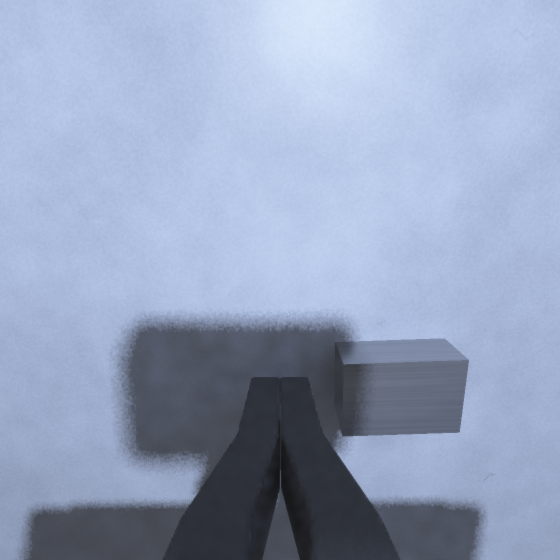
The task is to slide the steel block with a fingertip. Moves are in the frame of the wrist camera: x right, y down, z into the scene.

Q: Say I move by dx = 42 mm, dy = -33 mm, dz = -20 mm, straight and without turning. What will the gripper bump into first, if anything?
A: The steel block
